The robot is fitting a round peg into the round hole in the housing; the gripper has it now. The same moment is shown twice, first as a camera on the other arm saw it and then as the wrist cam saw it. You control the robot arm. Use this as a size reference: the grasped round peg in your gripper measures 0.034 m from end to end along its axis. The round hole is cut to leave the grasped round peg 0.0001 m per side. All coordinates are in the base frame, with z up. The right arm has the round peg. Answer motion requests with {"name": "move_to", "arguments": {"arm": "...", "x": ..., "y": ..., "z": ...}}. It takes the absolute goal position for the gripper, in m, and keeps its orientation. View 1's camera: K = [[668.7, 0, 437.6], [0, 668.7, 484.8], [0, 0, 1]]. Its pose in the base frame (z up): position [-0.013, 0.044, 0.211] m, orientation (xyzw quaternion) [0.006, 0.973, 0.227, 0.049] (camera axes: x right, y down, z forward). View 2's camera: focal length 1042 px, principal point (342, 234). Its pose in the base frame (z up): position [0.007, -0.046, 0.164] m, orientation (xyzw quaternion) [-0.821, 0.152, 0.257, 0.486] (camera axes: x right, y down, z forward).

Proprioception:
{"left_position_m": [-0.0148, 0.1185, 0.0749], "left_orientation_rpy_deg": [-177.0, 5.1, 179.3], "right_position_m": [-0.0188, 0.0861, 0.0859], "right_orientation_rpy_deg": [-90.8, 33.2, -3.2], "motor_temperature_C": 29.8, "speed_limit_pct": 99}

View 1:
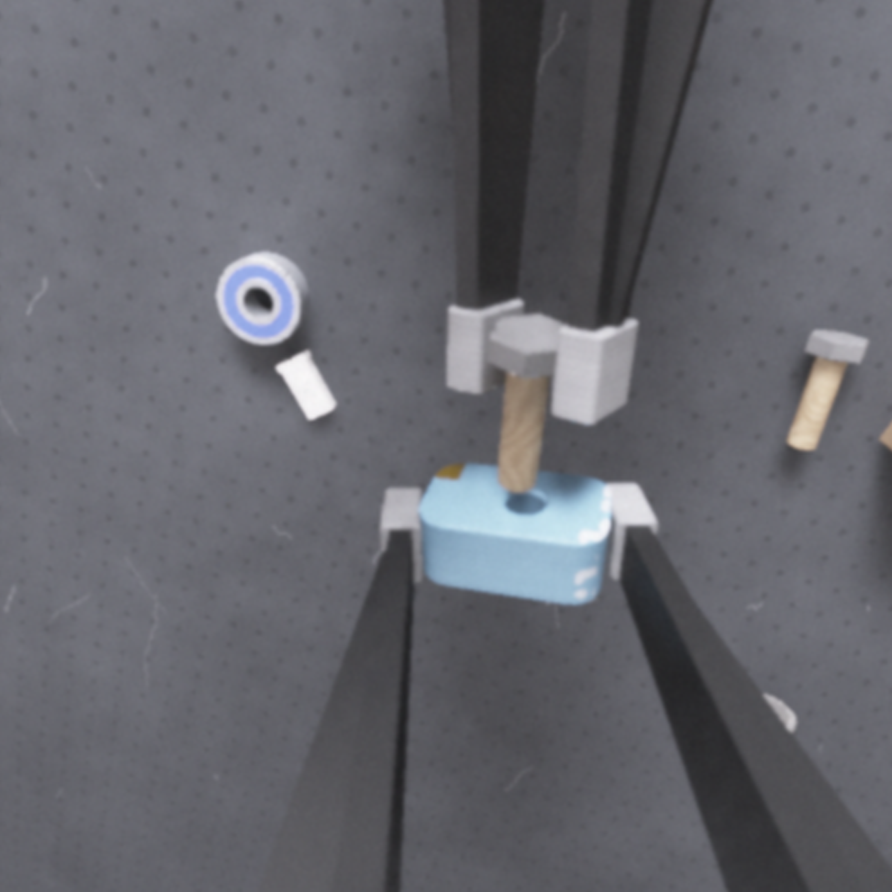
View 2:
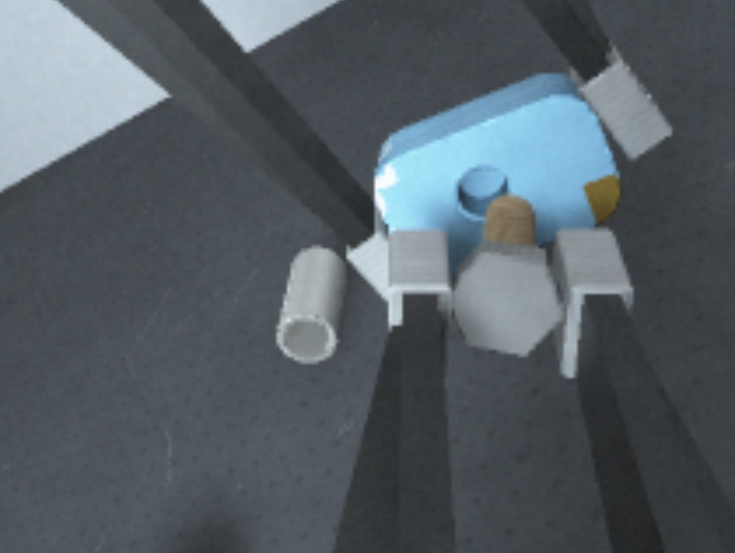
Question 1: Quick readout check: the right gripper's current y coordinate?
0.0861 m
